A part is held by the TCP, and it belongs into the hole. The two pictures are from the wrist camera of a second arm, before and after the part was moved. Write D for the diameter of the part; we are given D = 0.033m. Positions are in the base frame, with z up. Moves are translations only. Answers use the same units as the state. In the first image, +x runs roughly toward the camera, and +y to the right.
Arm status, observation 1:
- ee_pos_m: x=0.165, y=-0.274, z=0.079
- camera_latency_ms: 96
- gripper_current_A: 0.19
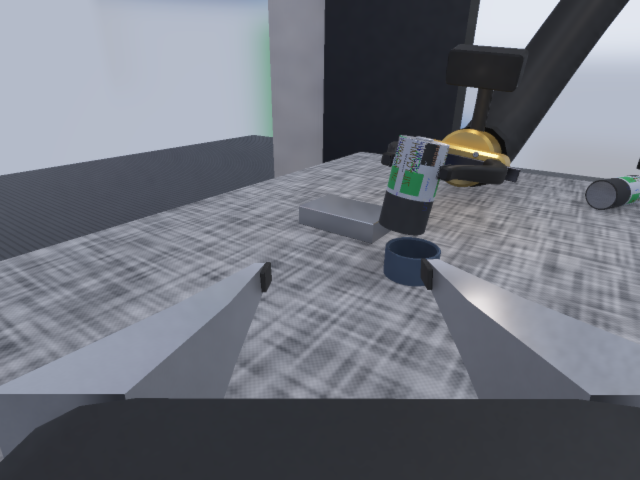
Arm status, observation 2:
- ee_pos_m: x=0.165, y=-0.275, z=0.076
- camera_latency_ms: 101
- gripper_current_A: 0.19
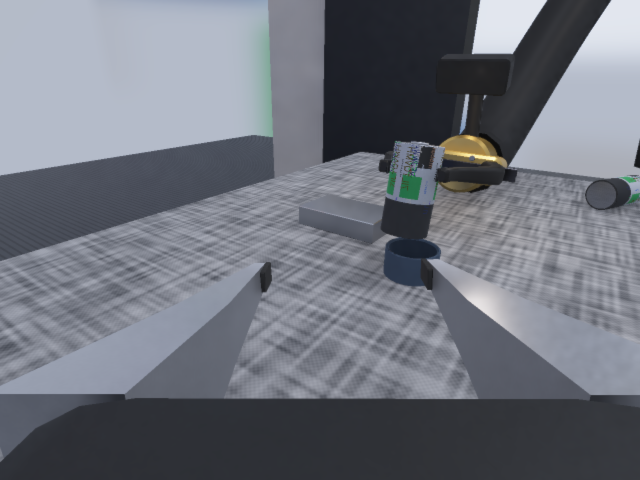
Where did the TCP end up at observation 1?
x=0.165, y=-0.274, z=0.079
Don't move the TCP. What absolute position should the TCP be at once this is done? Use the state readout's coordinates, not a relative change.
x=0.165, y=-0.275, z=0.076
